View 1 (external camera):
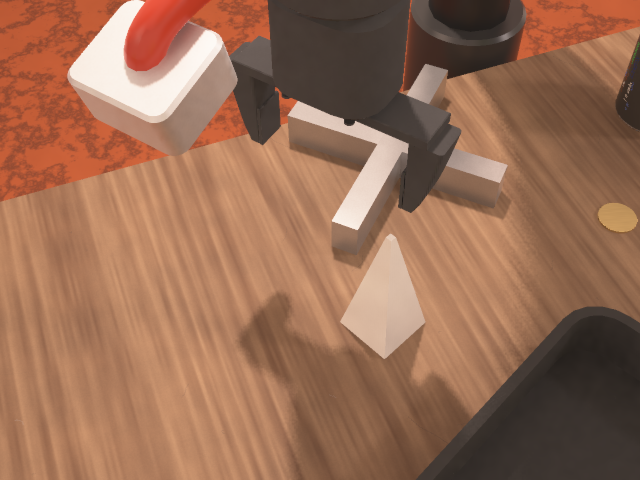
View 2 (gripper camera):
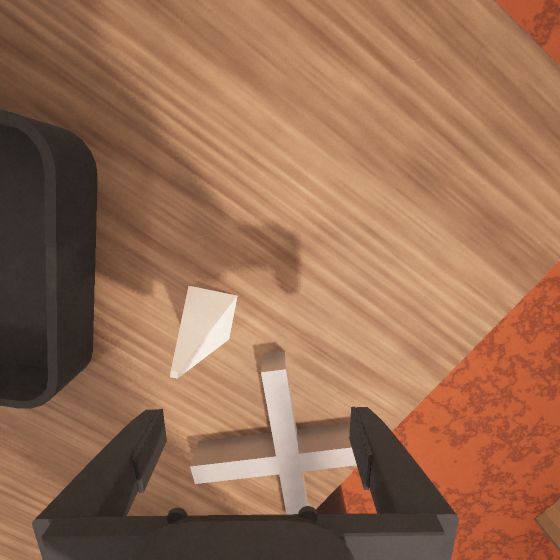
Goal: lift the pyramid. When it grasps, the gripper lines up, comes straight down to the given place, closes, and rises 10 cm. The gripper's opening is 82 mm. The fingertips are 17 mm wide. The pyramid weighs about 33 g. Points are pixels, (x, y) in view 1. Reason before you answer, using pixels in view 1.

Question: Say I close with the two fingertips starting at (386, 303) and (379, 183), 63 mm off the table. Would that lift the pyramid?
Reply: Way in: clear.
The fingers overlap it by 17 mm from their tips.
Width at the pads: 14 mm
Once gripped, the pads press on it about 15° from head-on.
Weight: about 33 g
Center of mass: (384, 300), 0 mm horizontally from the middle of where it's gripped
The pads can hold that.
Answer: Yes.
